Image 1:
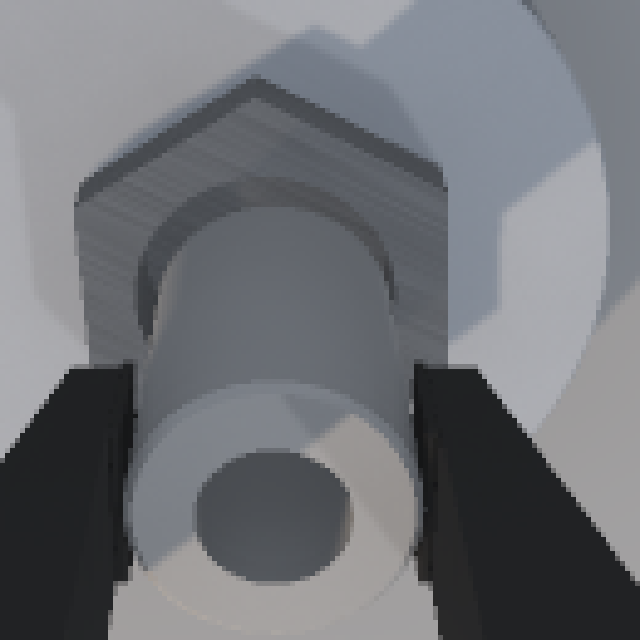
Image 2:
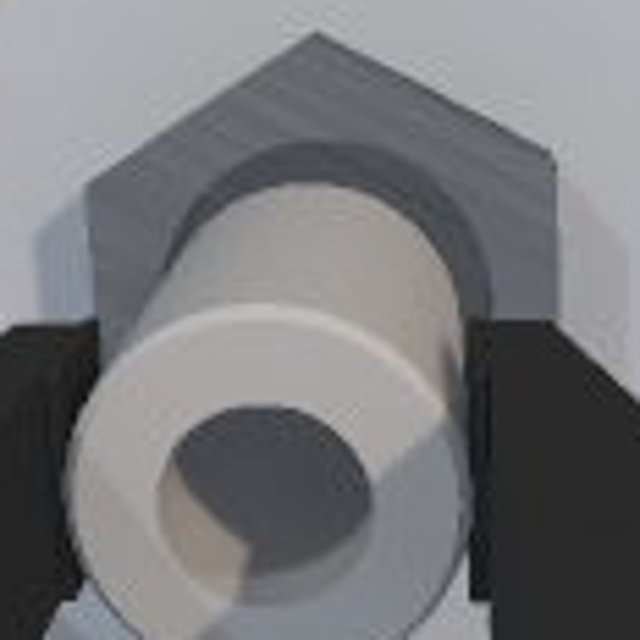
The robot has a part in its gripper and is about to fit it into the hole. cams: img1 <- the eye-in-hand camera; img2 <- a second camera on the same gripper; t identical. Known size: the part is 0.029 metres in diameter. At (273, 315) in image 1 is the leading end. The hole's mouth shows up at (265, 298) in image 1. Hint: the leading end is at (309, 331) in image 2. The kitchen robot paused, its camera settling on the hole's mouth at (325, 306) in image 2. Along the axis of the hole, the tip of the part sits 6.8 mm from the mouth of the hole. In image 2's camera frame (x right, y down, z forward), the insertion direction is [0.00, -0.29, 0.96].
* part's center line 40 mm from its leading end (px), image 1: (273, 482)
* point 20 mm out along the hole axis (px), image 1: (264, 376)
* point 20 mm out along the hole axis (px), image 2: (311, 350)
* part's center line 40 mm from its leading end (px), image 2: (273, 474)
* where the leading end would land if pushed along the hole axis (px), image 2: (314, 317)
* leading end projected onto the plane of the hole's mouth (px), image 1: (273, 290)
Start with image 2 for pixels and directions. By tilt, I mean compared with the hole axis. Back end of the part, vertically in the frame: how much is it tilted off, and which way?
3°, down
